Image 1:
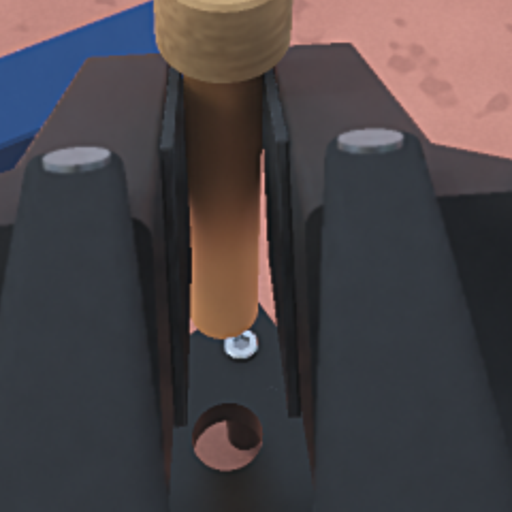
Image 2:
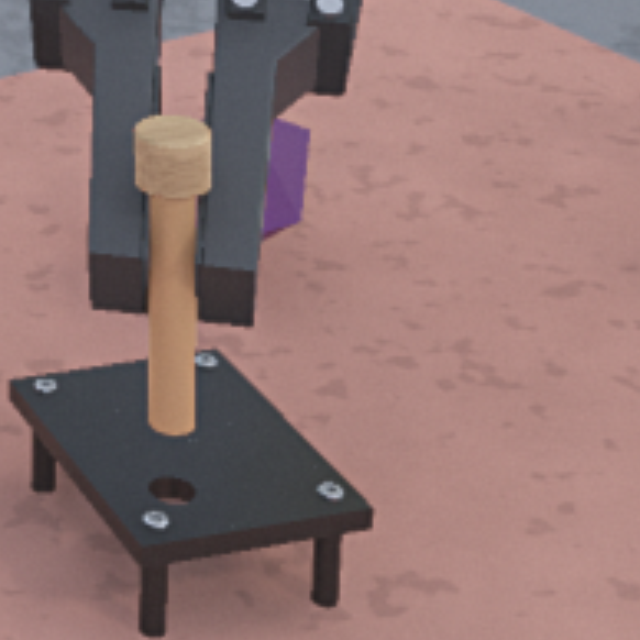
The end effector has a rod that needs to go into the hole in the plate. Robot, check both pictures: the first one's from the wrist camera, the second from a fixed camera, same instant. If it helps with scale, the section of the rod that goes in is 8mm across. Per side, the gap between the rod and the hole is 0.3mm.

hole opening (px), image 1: (227, 436)
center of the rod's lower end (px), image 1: (223, 308)
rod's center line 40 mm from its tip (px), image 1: (223, 81)
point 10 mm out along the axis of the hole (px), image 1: (224, 393)
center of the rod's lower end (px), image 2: (172, 422)
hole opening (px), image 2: (172, 490)
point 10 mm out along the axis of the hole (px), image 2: (174, 441)
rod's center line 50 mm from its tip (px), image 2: (172, 166)
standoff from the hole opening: 0.018 m
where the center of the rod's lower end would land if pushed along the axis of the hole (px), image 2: (168, 509)
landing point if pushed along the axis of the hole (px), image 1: (228, 387)
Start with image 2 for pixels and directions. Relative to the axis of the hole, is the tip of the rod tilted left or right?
right
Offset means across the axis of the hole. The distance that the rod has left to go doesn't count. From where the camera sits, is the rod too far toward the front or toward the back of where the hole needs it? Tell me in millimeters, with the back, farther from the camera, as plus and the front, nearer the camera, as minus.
-6 mm
